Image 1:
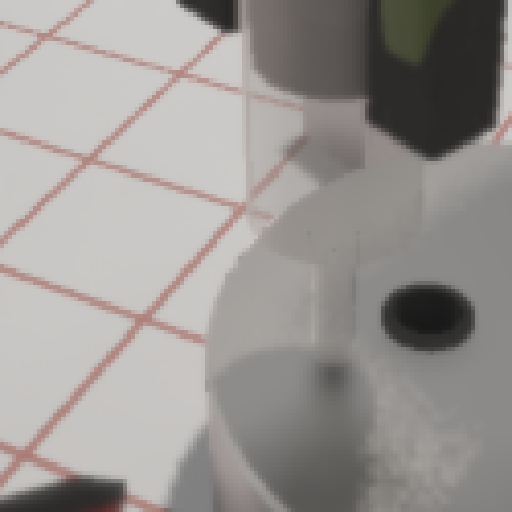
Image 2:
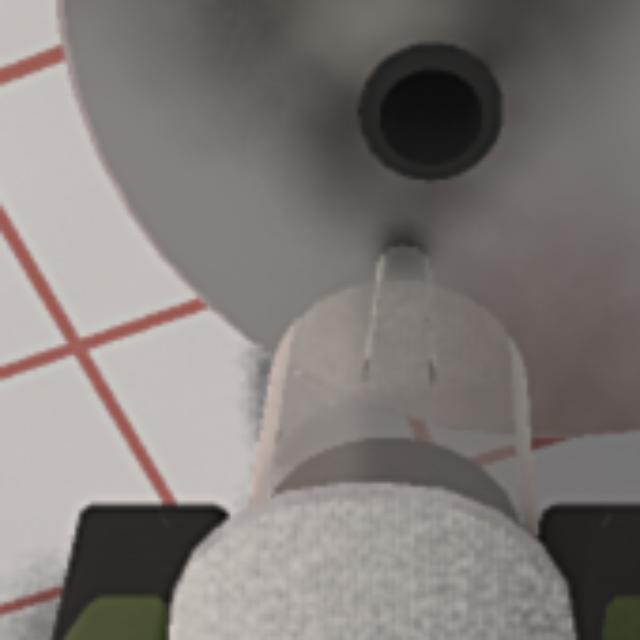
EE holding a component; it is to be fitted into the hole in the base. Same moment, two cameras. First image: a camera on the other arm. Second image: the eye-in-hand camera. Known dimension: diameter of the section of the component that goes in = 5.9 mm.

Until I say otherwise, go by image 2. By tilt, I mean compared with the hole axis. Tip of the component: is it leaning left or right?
Right.

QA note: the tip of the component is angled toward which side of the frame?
Right

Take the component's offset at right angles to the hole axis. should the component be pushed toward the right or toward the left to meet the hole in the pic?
toward the right

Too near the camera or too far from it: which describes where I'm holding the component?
Too far from it.

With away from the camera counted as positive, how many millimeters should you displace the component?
-14.7 mm

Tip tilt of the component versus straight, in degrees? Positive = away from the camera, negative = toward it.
+2°
